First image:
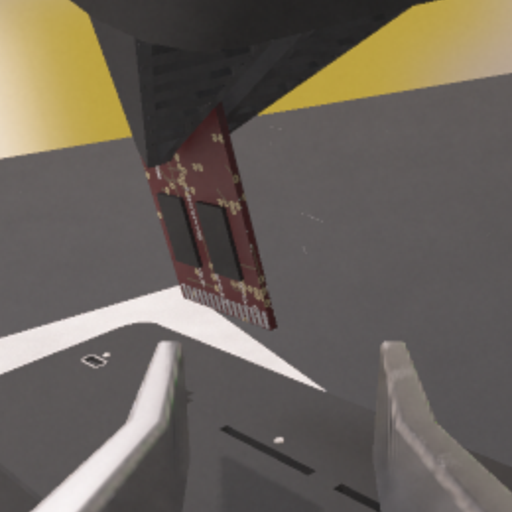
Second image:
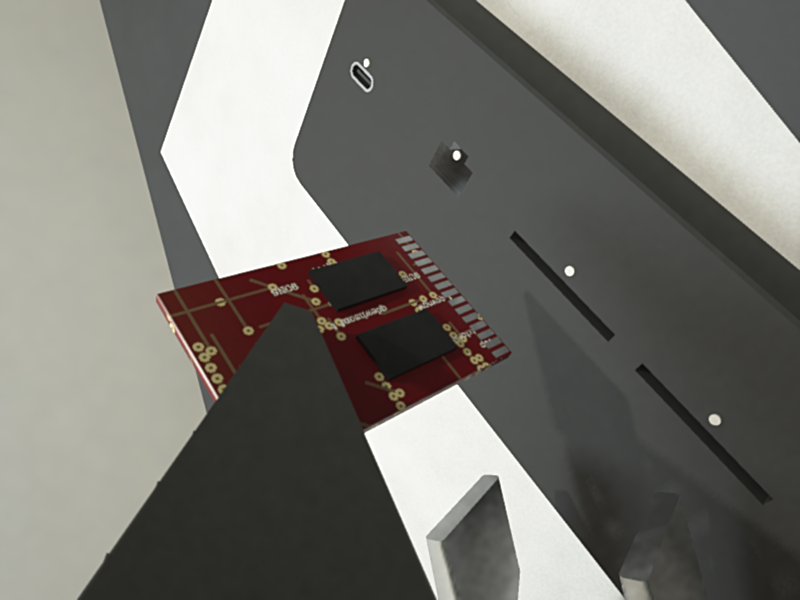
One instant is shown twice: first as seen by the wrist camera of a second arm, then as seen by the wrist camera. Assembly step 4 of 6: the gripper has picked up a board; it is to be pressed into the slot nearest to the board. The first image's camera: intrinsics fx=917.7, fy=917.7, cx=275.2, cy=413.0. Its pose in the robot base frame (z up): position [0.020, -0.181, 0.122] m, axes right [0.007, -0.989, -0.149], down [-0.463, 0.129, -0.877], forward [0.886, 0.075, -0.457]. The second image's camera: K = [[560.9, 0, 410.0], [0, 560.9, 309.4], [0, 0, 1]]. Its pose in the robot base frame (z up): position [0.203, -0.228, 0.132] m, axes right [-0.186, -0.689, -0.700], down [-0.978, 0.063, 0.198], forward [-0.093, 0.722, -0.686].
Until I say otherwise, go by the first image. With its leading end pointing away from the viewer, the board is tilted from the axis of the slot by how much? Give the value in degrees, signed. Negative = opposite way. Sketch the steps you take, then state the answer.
If it were straight, the board would be seen about 70° from end-on
It's seen about 66° from end-on
Its tail end leans 70 - 66 = 4° toward the viewer, so its leading end points away from the viewer
=> 4
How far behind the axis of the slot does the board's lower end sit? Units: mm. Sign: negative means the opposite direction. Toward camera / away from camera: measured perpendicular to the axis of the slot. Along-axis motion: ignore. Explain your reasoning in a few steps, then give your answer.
The first image: leading end at [227, 312], slot at [264, 448]
The second image: leading end at [455, 290], slot at [559, 283]
Let g be the gap along the axis, d the offset away from the first image's camera, and s the offset to the right in the first image
s ≈ -2.5 mm
In the first image it looks 28.7 mm out along the axis: 0.87 g + 0.49 d = 28.7
In the second image it looks -4.6 mm across the axis (down is positive): -1.0 d + 0.07 s = -4.6
Solving: g = 30.5 mm, d = 4.4 mm
=> 4.4
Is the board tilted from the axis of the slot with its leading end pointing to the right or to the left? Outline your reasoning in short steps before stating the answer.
Leading end at [227, 312]
30 mm back along its center line: [188, 170]
If it were straight, that would be at [200, 165]
The difference has a component of 12.6 px to the left
At about 5.33 px/mm, that's 12.6 / 5.33 = 2.4 mm
Its tail end leans asin(2.4 / 30) = 5° that way, so its leading end points to the right
=> right
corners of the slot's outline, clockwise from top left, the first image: [218, 429], [226, 425], [316, 470], [307, 475]
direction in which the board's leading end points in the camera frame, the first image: [0.22, 0.83, 0.52]
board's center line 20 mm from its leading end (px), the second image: [369, 322]
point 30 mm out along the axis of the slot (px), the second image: [472, 311]
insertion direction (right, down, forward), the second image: [0.70, -0.20, 0.69]
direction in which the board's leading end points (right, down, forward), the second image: [0.73, -0.27, 0.62]
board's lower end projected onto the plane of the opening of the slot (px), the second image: [544, 266]
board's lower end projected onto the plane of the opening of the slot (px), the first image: [251, 441]
